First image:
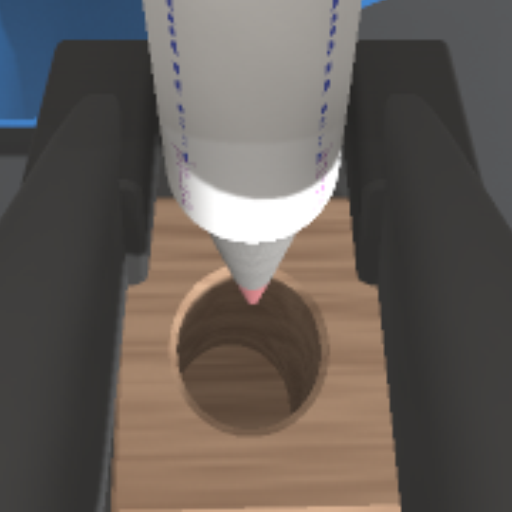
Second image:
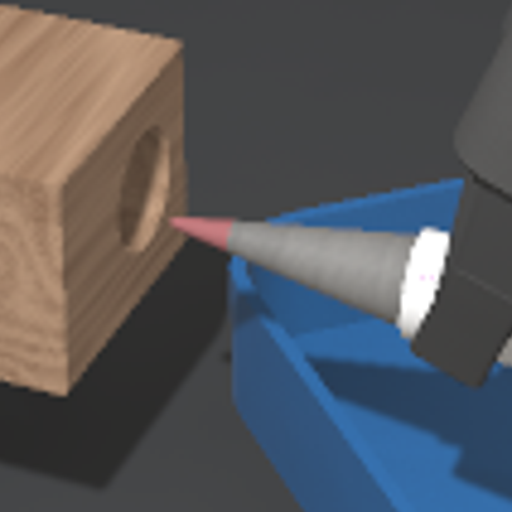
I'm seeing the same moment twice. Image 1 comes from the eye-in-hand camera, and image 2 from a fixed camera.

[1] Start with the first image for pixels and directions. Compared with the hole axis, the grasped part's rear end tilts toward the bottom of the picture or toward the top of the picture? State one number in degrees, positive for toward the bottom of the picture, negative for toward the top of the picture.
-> -4

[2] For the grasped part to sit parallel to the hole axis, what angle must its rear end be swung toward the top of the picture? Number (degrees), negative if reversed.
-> -4

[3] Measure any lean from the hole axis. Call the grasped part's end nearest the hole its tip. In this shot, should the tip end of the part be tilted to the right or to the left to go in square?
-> It should be tilted to the left.

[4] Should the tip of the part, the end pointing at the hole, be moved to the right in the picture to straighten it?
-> No

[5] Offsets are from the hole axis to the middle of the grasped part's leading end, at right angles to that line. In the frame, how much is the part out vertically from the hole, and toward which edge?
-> 4.7 mm, toward the top edge
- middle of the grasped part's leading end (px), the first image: (252, 296)
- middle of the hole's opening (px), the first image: (249, 346)
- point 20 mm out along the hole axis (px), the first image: (262, 303)
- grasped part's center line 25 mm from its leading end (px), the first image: (252, 215)
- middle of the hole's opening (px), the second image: (144, 189)
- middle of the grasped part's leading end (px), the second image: (172, 221)
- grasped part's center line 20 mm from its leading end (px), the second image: (294, 252)
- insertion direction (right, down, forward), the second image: [-0.88, -0.12, 0.47]
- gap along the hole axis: 4.7 mm
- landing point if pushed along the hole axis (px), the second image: (145, 215)
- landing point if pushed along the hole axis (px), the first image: (249, 306)
